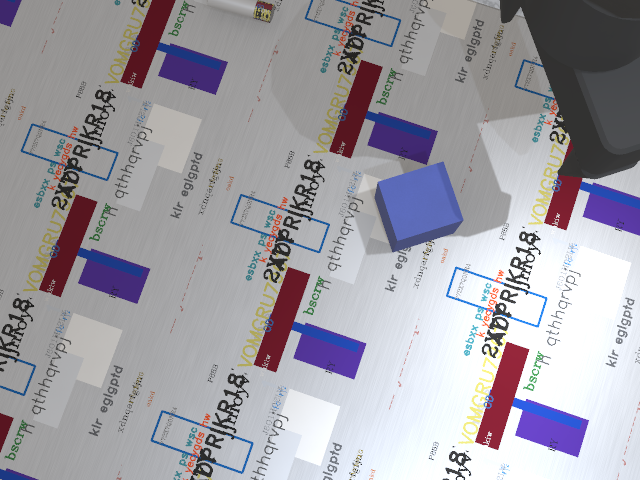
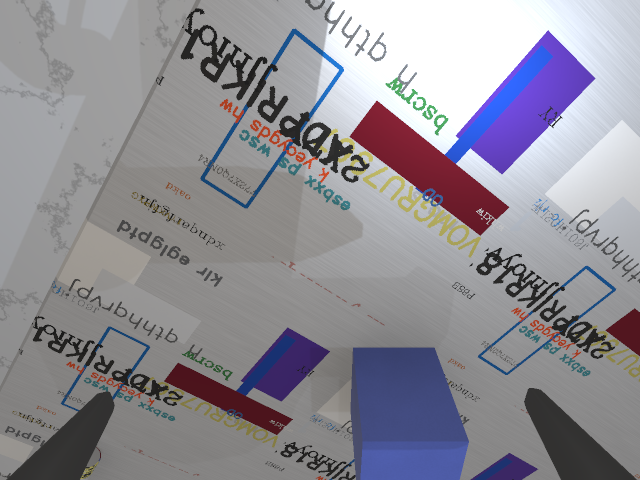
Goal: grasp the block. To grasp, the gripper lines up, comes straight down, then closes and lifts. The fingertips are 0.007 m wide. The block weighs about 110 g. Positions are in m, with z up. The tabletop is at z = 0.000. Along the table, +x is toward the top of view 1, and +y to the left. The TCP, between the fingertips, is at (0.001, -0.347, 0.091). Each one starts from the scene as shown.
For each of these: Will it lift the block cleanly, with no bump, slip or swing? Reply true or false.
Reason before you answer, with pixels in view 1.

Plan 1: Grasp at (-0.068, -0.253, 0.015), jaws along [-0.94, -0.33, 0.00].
Open fingertips: (363, 150) and (413, 285)
Their height above the table: 0.015 m
Way in: clear.
The fingers overlap it by 0.040 m from their tips.
Width at the pads: 0.043 m
Once gripped, the pads press on it head-on.
Weight: about 110 g
Center of mass: (417, 208), 0.023 m horizontally from the middle of where it's gripped
The pads can hold that.
Answer: true

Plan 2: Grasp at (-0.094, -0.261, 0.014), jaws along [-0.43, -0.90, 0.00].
Open fingertips: (332, 221) and (466, 283)
Their height above the table: 0.014 m
Way in: clear.
The fingers overlap it by 0.041 m from their tips.
They meet a corner or a slope.
That's too steep for friction to hold.
Answer: false

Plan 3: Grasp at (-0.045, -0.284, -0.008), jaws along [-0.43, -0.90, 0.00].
Open fingertips: (362, 164) and (491, 222)
Their height above the table: -0.008 m
Way in: a finger hits the table at (494, 225).
Answer: false
